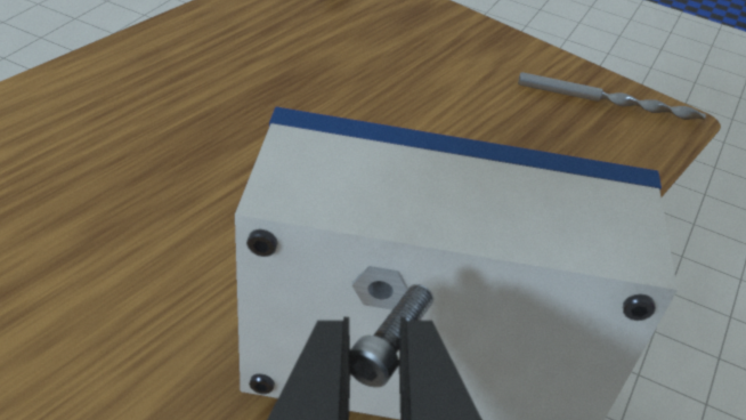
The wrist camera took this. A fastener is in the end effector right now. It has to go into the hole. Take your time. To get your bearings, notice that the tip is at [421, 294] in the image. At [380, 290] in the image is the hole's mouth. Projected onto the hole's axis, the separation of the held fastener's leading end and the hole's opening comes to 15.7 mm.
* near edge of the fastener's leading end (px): [423, 284]
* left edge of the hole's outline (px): [367, 288]
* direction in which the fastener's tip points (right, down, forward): [0.48, -0.61, 0.64]
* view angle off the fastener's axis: 46°

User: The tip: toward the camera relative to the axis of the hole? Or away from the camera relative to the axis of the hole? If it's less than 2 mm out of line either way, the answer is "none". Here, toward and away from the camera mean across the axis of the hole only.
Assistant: toward

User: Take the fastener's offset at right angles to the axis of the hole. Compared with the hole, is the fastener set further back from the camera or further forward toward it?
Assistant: Further forward

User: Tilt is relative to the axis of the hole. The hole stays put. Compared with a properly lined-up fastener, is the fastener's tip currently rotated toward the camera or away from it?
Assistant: The tip is rotated 2° away from the camera.
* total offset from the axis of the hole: 18 mm
